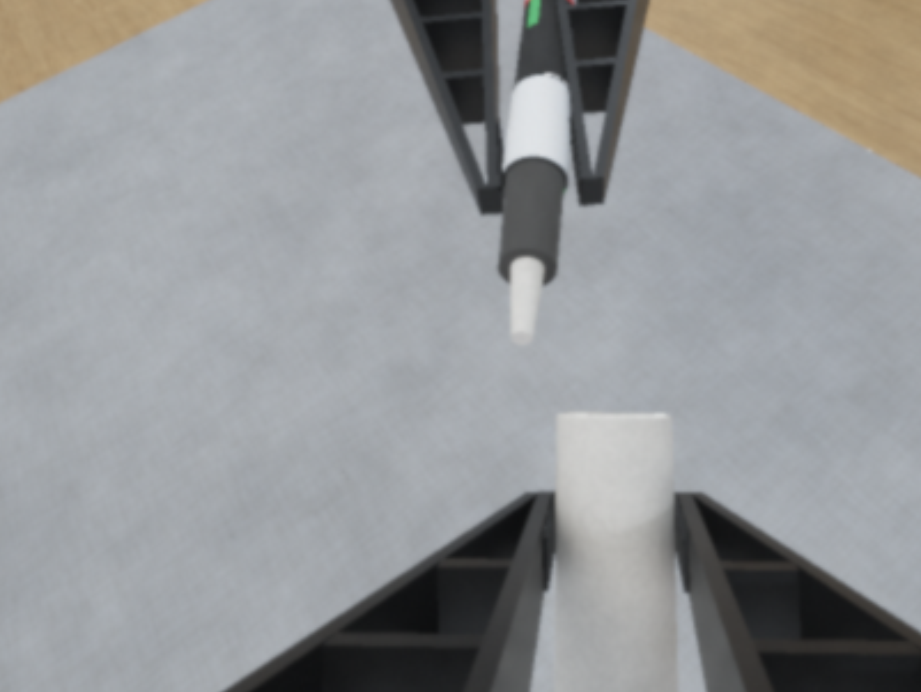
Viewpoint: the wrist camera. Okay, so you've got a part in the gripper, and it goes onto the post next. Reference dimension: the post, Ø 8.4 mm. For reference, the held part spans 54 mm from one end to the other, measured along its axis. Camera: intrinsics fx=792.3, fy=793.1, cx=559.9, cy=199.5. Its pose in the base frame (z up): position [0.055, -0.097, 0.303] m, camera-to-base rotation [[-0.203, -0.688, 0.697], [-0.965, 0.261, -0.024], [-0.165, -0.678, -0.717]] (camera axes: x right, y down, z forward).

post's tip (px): (521, 338)
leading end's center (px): (614, 414)
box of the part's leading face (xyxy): [557, 413, 671, 415]
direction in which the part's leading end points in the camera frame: [0.01, -0.97, 0.25]
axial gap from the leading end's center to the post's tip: 5 mm
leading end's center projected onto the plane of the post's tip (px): (613, 380)
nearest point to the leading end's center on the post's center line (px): (518, 372)
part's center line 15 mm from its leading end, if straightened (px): (616, 541)
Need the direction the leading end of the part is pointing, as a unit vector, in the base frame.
[0.84, -0.27, 0.48]
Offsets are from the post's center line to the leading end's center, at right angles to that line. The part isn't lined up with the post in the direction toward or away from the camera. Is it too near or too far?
Too far
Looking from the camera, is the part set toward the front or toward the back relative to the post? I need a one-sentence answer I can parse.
It is set toward the back.
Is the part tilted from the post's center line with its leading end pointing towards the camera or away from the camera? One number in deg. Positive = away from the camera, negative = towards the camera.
-33
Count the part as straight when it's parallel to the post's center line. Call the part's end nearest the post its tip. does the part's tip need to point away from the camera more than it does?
yes
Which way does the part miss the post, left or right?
right
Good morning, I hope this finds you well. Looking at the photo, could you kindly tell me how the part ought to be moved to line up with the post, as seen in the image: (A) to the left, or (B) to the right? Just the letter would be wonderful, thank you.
A
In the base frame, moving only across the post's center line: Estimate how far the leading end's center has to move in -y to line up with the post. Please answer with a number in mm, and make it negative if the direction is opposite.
-9
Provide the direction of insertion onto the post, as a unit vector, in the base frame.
[0.97, -0.23, -0.08]
